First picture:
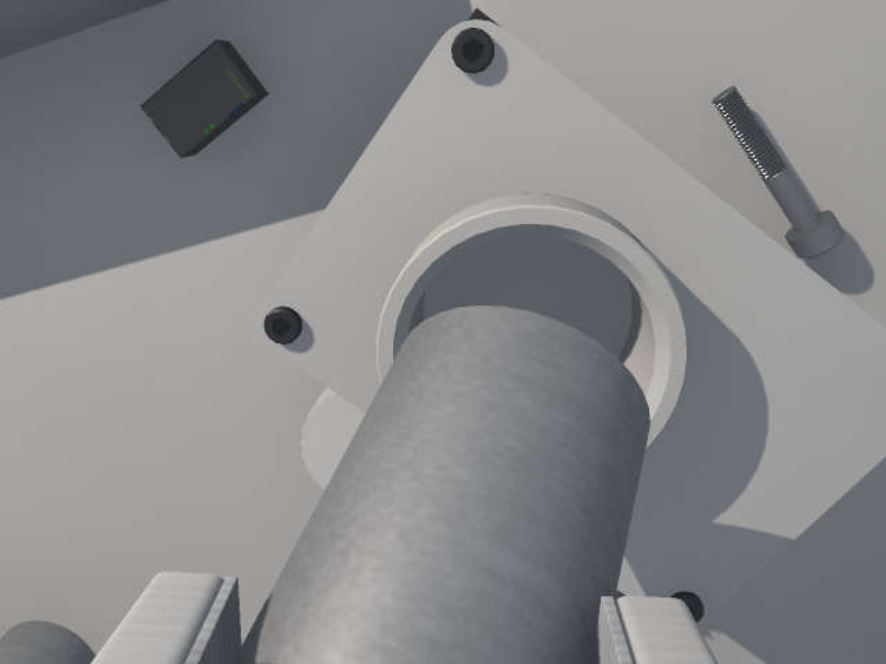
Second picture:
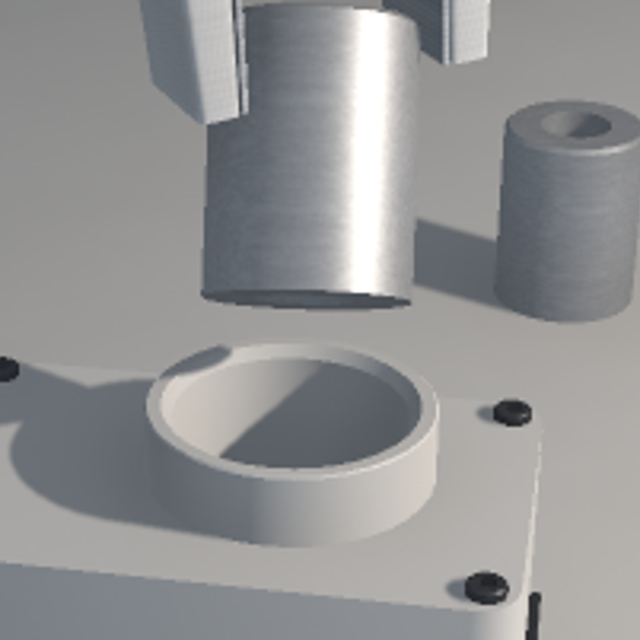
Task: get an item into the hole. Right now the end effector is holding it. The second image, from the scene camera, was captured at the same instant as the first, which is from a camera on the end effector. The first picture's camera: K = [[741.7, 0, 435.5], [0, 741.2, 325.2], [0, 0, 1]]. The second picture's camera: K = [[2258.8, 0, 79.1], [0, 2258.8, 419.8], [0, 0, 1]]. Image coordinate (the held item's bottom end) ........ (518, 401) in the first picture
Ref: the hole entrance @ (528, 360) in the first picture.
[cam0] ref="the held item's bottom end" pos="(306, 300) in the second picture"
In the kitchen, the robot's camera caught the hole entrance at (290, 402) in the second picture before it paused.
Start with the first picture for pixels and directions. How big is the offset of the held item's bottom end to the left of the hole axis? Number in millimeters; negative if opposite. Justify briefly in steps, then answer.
Leading end at (518, 401), hole at (528, 360)
Gap along the axis ≈ 19.9 mm
Pushed straight in, it lands at (517, 352)
Its miss has a component of 11.1 px to the left
Scale that way ≈ 6.21 px/mm
Offset = 11.1 / 6.21 = 1.8 mm
Answer: 1.8

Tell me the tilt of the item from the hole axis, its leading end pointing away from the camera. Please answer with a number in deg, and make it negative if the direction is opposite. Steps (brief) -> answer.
Leading end at (518, 401)
30 mm back along its center line: (444, 604)
If it were straight, that would be at (519, 523)
The difference has a component of 107.1 px further from the camera
At about 8.19 px/mm, that's 107.1 / 8.19 = 13.1 mm
Its back end leans asin(13.1 / 30) = 26° that way, so its leading end points nearer to the camera
Answer: -26

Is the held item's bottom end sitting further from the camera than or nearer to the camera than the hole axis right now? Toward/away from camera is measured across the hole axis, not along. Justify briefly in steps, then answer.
The first picture: leading end at (518, 401), hole at (528, 360)
The second picture: leading end at (306, 300), hole at (290, 402)
Let g be the gap along the axis, d the offset away from the first picture's camera, and s the offset to the right in the first picture
s ≈ -1.8 mm
In the first picture it looks 5.5 mm out along the axis: 0.35 g + 0.94 d + 0.02 s = 5.5
In the second picture it looks 17.2 mm out along the axis: 0.88 g + 0.41 d - 0.25 s = 17.2
Solving: g = 19.7 mm, d = -1.4 mm
Answer: Nearer
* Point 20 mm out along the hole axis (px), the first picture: (531, 411)
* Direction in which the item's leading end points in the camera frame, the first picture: [0.34, -0.68, 0.64]
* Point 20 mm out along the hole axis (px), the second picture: (292, 298)
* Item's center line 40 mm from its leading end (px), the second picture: (315, 62)
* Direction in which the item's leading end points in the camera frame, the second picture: [-0.04, 1.00, -0.04]
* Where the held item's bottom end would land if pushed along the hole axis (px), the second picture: (304, 404)

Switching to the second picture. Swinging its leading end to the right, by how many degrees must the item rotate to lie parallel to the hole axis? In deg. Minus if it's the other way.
1
